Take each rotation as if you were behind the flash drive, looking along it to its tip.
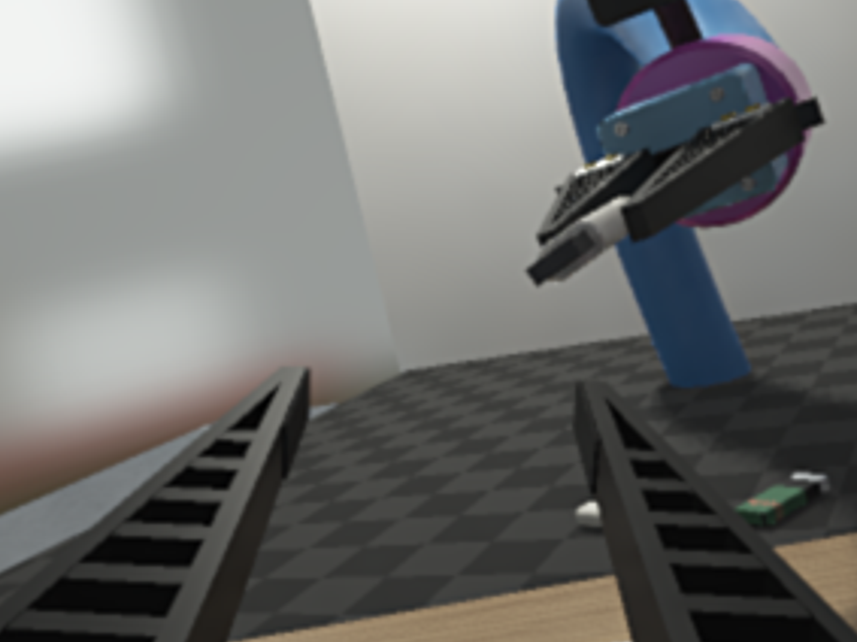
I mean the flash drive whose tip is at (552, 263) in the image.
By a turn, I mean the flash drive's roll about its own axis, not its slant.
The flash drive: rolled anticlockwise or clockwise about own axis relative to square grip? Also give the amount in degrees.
clockwise, 18°
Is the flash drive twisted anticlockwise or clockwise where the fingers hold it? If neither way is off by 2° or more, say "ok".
clockwise
